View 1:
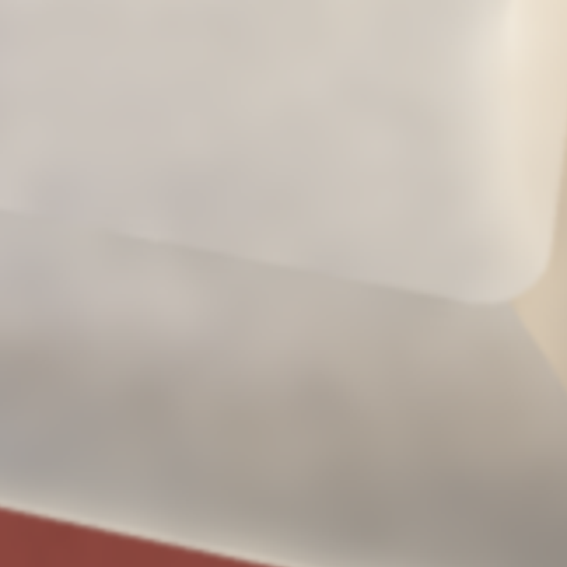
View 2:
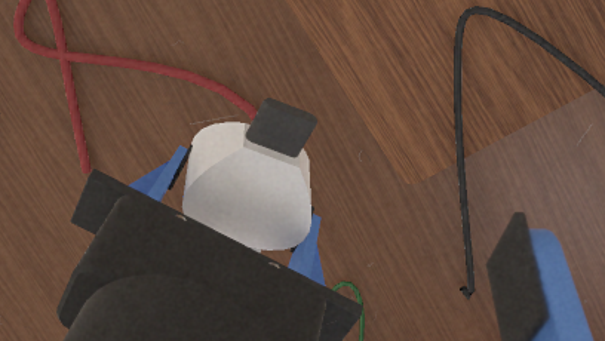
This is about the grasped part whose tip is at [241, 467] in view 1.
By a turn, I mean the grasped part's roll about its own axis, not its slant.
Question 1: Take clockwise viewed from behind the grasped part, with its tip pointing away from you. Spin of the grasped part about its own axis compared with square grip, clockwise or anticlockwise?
clockwise
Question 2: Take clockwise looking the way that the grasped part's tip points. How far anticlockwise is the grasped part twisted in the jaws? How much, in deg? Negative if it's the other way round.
-12
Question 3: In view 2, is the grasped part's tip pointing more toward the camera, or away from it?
toward
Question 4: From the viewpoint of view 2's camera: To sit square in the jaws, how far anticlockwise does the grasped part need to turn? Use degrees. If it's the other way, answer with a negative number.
-12
